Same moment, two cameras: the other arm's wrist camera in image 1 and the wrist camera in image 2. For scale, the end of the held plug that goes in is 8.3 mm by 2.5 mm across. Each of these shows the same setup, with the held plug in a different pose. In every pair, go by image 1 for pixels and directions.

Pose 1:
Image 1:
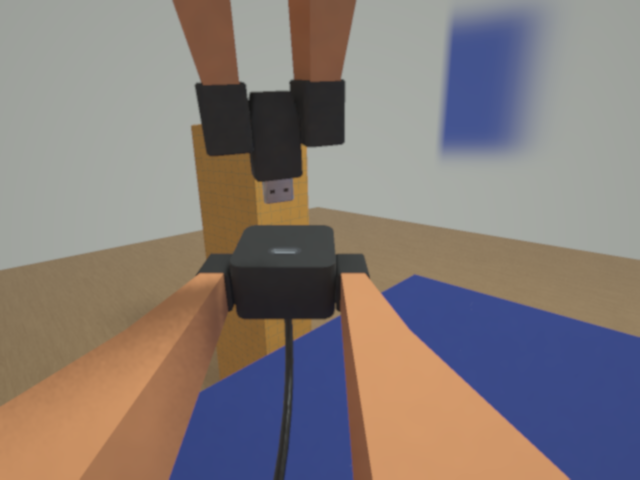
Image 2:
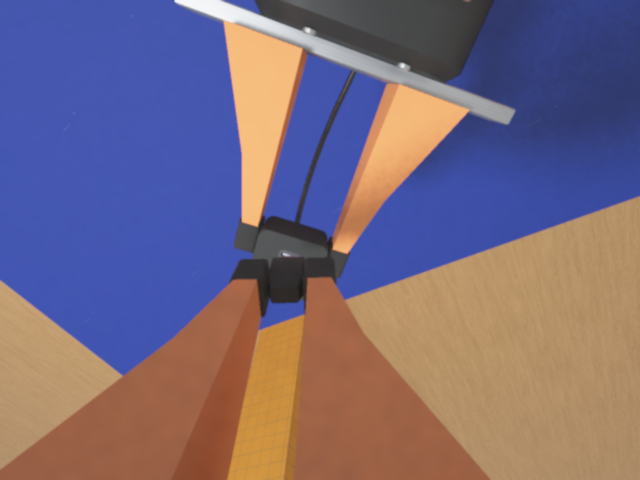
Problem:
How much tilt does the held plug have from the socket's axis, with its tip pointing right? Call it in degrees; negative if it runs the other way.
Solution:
1
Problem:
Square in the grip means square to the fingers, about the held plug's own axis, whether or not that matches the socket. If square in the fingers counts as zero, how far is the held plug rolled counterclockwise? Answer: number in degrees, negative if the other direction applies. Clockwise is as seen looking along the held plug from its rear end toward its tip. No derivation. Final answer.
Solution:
0
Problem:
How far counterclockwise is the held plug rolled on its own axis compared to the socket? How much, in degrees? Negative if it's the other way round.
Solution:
19

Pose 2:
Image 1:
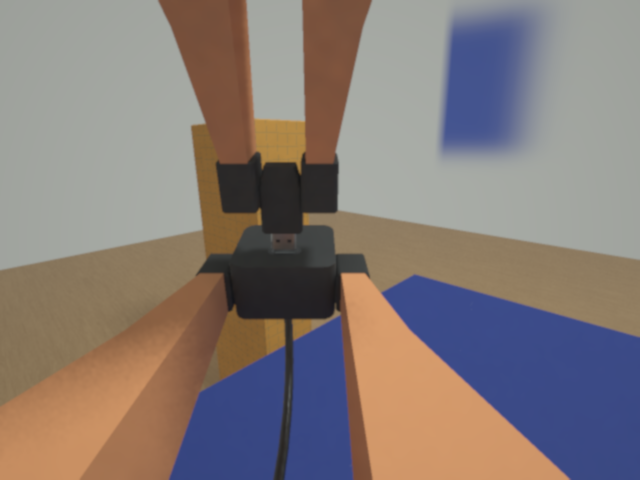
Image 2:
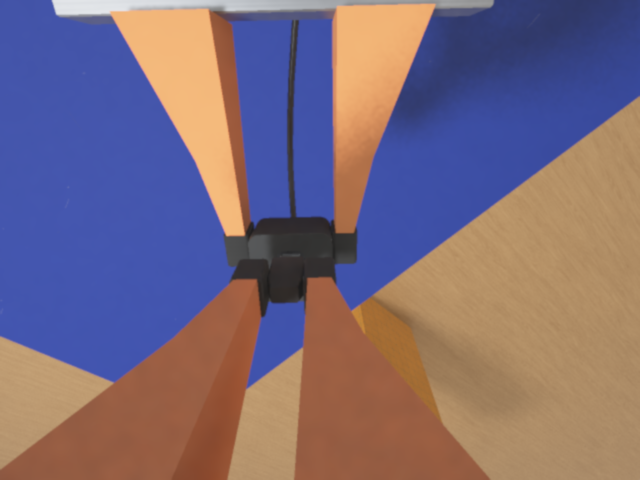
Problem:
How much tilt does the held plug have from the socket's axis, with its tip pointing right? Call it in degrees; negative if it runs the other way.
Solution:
0
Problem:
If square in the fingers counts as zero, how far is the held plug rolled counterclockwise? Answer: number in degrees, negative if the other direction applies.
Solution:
0
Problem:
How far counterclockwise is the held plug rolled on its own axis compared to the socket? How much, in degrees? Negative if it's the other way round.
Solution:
0

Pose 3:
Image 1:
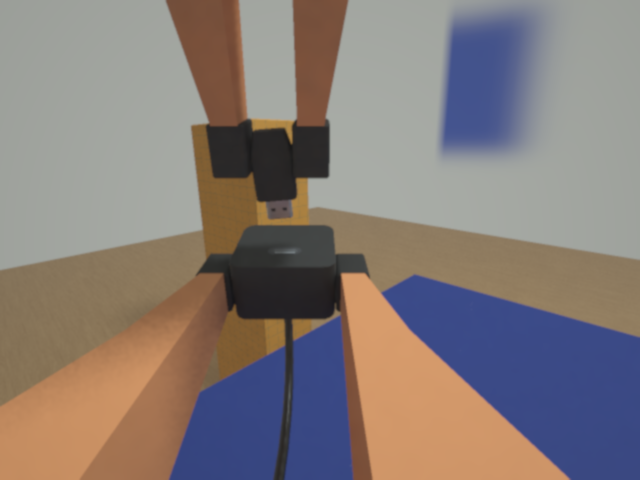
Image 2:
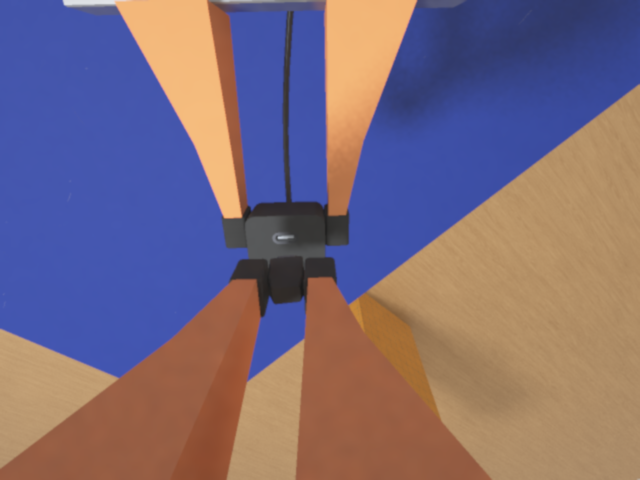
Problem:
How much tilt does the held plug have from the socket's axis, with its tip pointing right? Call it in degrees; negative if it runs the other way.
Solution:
4
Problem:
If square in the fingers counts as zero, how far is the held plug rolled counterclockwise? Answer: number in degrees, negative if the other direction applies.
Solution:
2
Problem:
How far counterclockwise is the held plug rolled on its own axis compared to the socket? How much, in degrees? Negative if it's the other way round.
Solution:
2

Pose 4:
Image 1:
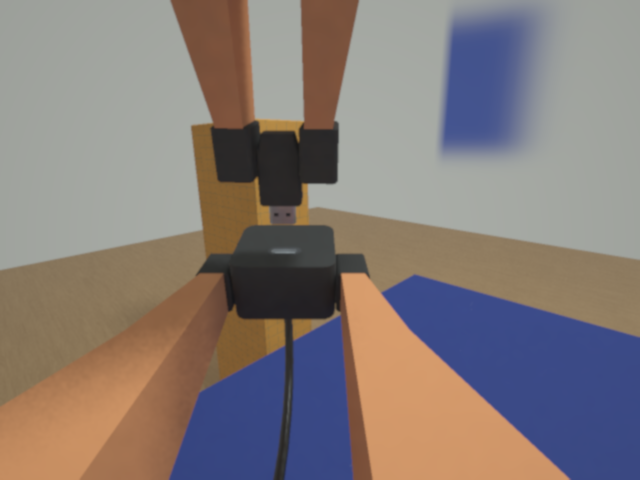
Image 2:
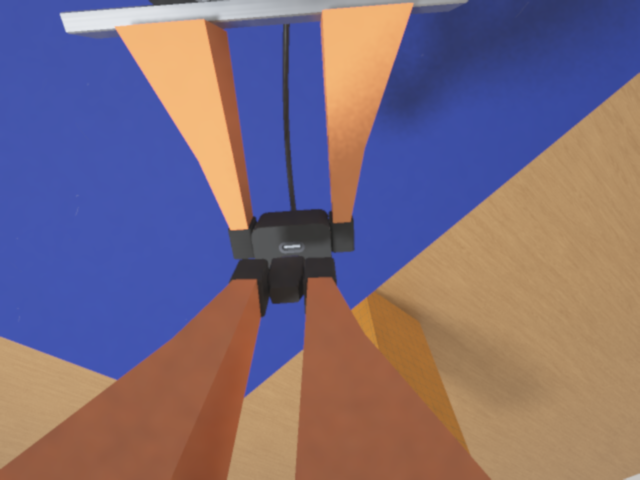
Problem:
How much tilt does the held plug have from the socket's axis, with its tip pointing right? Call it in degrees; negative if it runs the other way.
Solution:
0
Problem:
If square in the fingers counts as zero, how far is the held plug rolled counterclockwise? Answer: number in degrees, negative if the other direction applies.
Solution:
3
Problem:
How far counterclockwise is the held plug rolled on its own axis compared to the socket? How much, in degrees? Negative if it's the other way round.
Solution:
0

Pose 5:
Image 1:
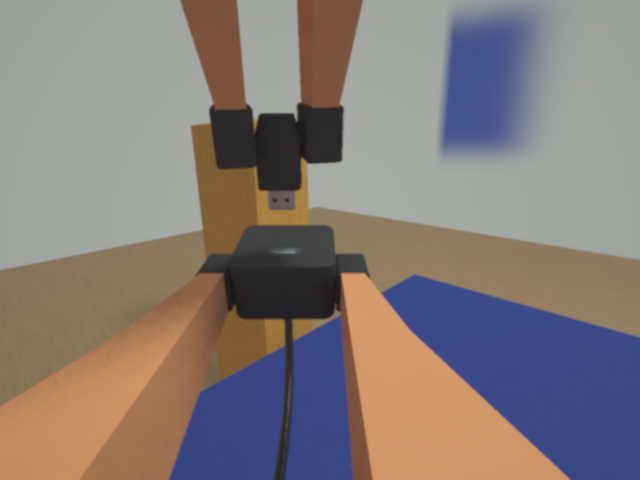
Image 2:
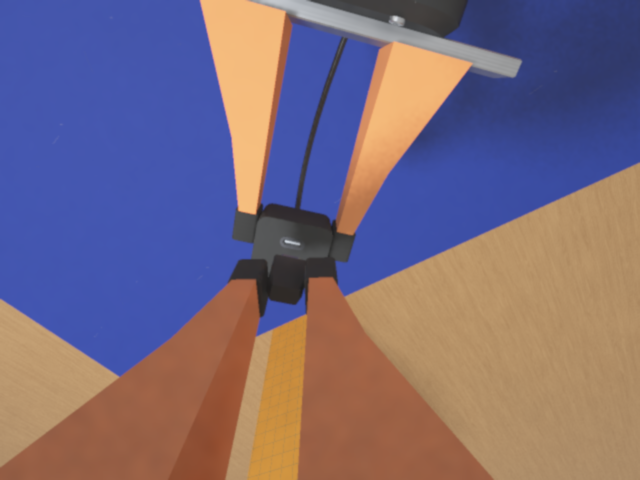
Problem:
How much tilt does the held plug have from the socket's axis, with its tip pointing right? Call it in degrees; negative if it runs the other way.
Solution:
0
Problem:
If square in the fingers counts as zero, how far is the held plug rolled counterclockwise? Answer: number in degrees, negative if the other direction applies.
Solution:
-14
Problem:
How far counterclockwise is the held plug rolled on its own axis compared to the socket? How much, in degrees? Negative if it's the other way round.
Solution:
0
